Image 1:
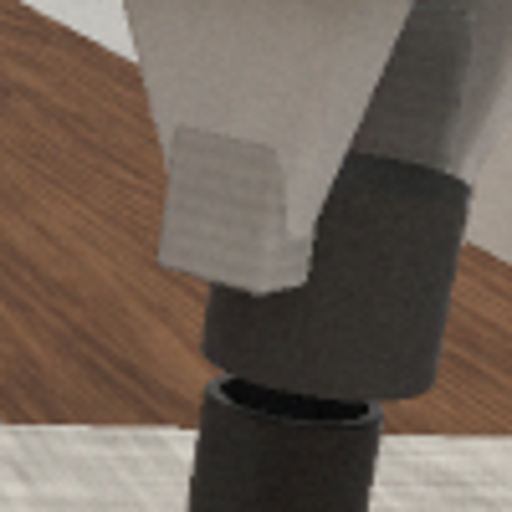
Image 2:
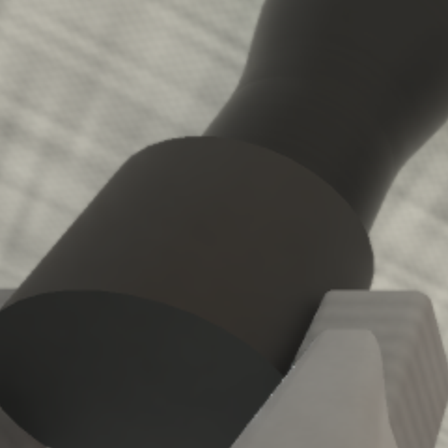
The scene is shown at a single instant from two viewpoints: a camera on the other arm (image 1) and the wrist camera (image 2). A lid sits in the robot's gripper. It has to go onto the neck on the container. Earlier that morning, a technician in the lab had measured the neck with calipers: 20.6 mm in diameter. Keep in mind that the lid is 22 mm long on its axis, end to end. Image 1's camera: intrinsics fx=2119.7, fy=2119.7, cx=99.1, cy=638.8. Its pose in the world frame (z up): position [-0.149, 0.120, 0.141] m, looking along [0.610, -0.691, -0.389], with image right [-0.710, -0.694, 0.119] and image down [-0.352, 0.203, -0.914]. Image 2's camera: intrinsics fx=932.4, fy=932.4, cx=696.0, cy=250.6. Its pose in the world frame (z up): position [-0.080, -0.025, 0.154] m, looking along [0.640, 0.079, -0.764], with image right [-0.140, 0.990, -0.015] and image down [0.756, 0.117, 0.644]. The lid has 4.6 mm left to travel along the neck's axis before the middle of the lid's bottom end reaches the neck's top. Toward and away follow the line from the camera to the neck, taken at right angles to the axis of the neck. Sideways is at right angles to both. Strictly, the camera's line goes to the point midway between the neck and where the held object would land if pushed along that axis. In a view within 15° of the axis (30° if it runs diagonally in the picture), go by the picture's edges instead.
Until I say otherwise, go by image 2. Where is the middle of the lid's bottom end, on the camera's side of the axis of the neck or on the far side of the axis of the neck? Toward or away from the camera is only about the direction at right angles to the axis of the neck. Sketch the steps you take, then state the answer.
Image 2: leading end at (245, 241), neck at (259, 233)
Image 1: leading end at (316, 366), neck at (294, 397)
Let g be the gap along the axis, d the offset away from image 2's camera, and s the offset to the right in image 2
s ≈ -0.8 mm
In image 2 it looks 1.3 mm out along the axis: 0.72 g + 0.7 d = 1.3
In image 1 it looks 3.8 mm out along the axis: 0.96 g + 0.25 d - 0.11 s = 3.8
Solving: g = 4.6 mm, d = -2.9 mm
Answer: Camera's side
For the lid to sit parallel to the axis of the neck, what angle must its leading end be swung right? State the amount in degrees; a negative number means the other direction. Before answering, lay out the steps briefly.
Leading end at (245, 241)
20 mm back along its center line: (156, 389)
If it were straight, that would be at (156, 389)
The difference has a component of 0.0 px left
At about 12.74 px/mm, that's 0.0 / 12.74 = 0.0 mm
Its rear end leans asin(0.0 / 20) = 0° that way
Answer: 0
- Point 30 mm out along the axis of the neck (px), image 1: (338, 128)
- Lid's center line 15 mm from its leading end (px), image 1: (339, 231)
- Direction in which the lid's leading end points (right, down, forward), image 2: [0.02, -0.64, 0.76]
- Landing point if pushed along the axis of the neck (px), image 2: (262, 214)
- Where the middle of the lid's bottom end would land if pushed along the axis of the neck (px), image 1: (310, 406)
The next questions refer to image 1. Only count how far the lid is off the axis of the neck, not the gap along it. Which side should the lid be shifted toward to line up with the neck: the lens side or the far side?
the far side
